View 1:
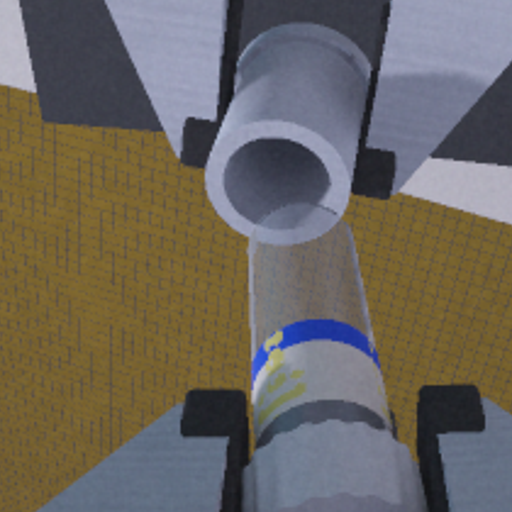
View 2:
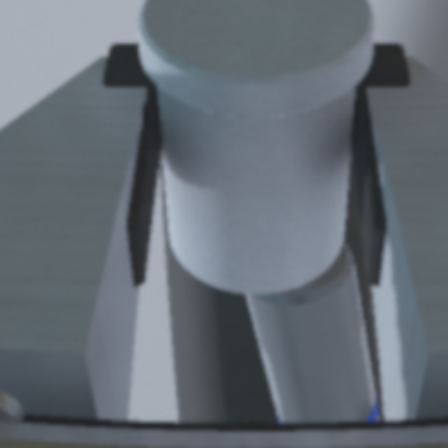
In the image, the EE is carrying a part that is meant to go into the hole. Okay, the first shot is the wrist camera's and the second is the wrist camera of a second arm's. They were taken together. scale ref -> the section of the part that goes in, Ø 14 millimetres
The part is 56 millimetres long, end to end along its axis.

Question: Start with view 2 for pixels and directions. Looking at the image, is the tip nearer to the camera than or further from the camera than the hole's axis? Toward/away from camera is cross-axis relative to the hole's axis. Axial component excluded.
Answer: Further
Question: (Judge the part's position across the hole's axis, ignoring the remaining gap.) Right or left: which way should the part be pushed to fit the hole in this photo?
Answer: It should be pushed to the left.
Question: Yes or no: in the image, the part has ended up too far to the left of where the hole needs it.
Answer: No
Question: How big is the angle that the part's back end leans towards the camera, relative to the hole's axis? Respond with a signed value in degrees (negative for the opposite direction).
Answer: 6
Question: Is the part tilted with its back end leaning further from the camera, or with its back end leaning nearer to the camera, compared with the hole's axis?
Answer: Nearer
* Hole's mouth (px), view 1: (276, 184)
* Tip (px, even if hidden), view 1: (300, 245)
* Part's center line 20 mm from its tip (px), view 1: (311, 333)
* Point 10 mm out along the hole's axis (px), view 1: (265, 225)
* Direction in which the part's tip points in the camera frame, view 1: [-0.10, -0.54, 0.83]
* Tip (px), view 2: (296, 260)
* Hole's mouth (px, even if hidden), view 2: (256, 229)
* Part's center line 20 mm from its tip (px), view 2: (318, 366)
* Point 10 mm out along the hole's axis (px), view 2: (256, 285)
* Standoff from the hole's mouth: 0.0088 m
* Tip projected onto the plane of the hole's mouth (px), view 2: (298, 210)
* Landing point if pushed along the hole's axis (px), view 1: (309, 209)
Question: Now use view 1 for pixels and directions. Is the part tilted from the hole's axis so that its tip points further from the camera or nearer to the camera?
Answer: Further
